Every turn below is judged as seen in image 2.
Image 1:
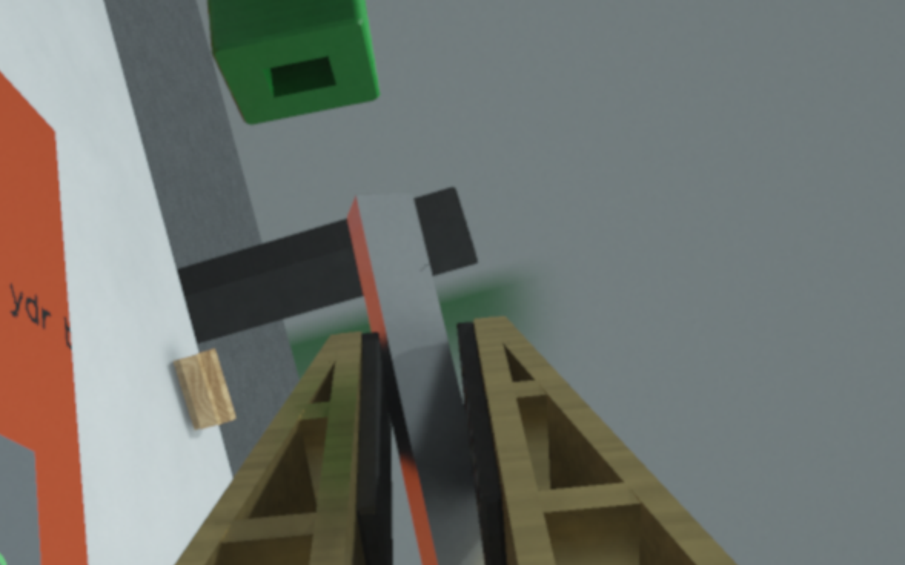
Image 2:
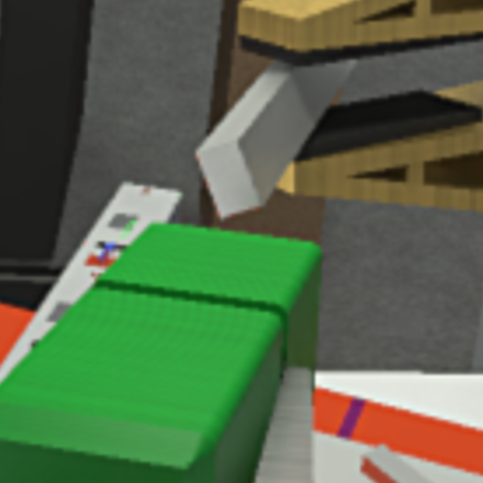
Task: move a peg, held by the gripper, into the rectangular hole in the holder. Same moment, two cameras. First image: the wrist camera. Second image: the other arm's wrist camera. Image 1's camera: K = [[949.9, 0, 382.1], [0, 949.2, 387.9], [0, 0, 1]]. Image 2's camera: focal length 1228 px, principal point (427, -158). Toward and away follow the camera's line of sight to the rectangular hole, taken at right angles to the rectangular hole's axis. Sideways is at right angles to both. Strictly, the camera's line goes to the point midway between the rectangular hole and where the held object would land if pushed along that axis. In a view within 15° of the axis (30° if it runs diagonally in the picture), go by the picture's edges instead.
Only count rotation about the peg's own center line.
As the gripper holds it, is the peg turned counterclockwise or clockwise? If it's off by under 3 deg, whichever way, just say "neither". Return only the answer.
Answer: counterclockwise
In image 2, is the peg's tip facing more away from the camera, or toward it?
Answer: toward
